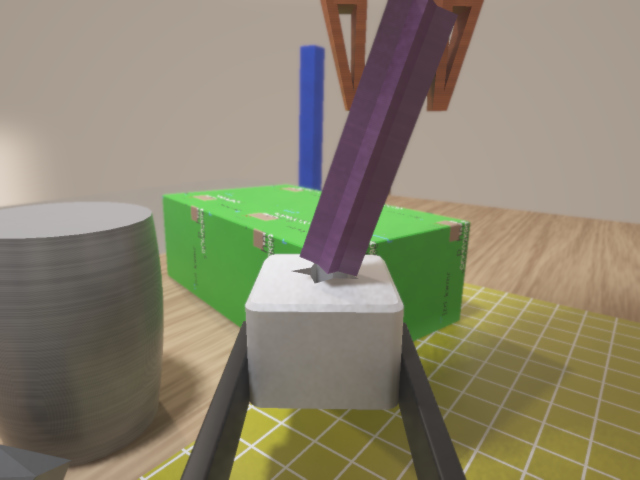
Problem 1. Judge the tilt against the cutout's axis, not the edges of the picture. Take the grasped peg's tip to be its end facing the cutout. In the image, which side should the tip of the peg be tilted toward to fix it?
Right

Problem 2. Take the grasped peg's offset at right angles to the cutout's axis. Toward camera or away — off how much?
5.2 mm toward the camera.

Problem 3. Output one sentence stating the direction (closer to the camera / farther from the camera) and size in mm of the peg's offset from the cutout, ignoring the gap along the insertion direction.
The peg is 5.2 mm closer to the camera.

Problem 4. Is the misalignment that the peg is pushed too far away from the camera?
No
